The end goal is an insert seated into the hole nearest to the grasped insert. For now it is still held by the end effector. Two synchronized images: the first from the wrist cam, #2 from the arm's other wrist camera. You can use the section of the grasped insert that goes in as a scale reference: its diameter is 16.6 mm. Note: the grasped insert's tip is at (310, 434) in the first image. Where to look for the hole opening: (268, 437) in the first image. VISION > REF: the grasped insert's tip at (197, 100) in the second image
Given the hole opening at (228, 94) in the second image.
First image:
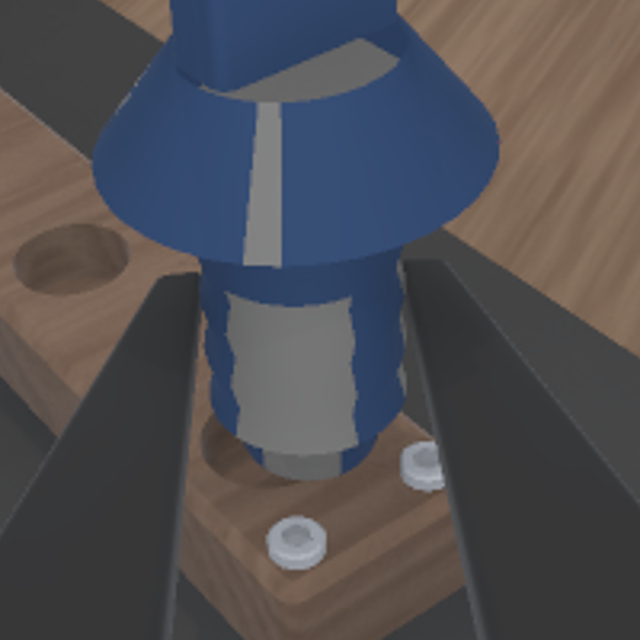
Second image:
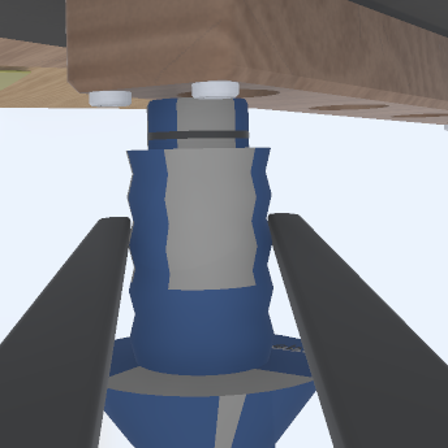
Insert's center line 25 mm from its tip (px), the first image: (300, 272)
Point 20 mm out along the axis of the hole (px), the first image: (258, 312)
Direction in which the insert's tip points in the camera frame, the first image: [0.08, 0.80, 0.59]
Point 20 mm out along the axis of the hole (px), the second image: (230, 215)
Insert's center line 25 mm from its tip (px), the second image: (200, 253)
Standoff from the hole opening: 1.1 mm
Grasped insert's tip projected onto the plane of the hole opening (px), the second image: (197, 94)
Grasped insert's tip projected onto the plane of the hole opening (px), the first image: (310, 441)

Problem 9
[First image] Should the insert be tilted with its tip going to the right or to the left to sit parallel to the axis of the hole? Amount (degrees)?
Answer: 0°

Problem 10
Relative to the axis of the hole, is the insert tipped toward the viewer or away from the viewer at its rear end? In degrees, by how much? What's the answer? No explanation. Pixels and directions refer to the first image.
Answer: 0°

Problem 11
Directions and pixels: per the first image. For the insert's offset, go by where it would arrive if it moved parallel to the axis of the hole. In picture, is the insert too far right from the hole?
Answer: Yes

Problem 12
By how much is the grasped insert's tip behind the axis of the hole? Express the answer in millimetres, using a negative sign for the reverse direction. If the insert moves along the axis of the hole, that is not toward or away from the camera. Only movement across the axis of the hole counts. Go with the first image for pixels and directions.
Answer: -1.1
